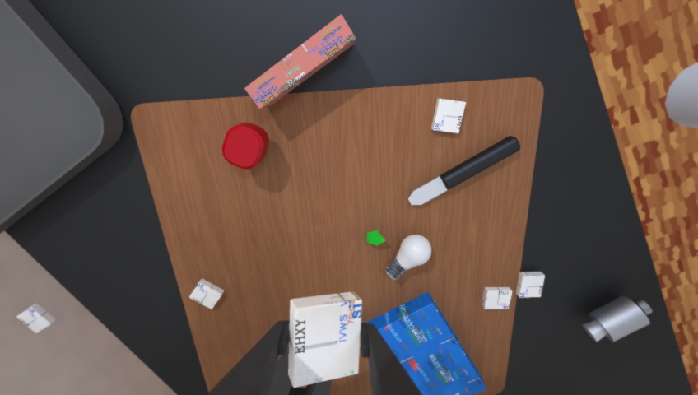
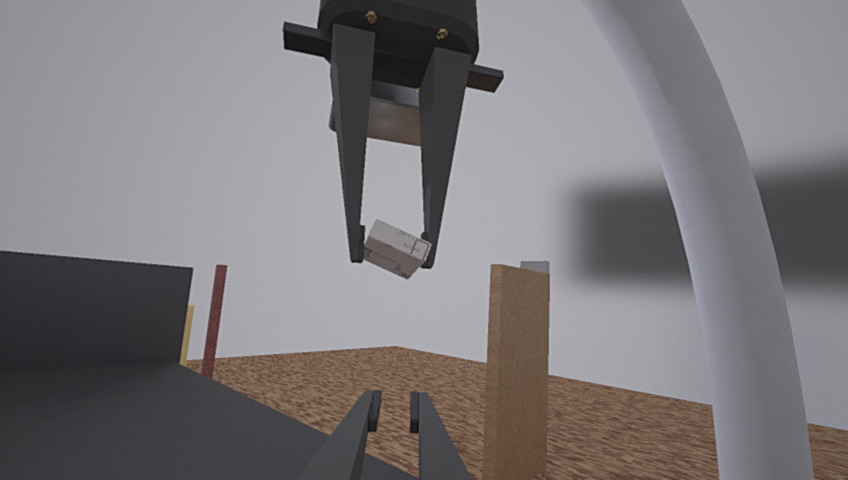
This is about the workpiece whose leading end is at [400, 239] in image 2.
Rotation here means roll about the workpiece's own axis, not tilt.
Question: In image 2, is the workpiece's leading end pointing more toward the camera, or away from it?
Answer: Toward
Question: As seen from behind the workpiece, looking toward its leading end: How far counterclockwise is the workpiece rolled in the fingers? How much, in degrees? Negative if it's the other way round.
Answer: 21
